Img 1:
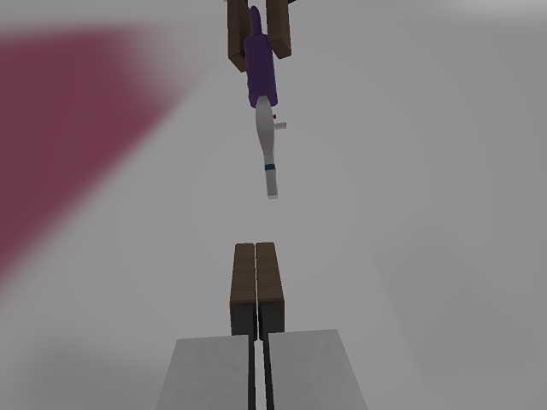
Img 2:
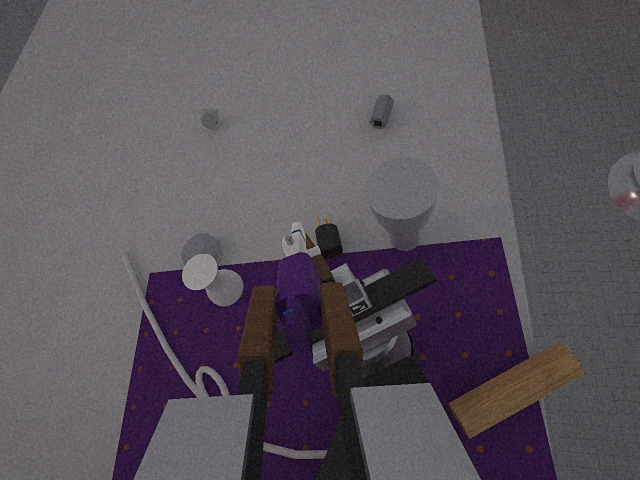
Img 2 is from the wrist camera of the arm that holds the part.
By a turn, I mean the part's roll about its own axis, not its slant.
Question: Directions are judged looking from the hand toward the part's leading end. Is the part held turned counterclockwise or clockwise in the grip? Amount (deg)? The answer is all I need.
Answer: Counterclockwise, 20°
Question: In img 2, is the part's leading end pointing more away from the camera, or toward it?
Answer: Away
